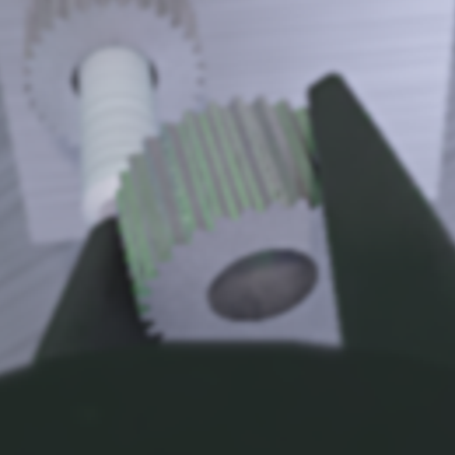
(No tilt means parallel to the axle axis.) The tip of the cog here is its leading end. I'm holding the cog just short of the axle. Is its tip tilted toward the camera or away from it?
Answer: Toward the camera.
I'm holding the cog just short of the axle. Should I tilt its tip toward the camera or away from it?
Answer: Away from the camera.
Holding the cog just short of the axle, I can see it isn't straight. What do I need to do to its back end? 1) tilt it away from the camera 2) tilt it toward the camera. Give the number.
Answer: 2
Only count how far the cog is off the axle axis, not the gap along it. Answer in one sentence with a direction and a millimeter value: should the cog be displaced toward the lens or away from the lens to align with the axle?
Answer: It should be displaced 8 mm away from the lens.
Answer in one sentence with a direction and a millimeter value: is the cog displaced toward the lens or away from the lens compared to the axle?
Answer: It is displaced 8 mm toward the lens.
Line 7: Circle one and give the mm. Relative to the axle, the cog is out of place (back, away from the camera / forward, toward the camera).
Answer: Forward, toward the camera, 8 mm
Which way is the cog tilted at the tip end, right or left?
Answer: Left
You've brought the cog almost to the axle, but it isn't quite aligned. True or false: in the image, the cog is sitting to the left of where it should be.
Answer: False
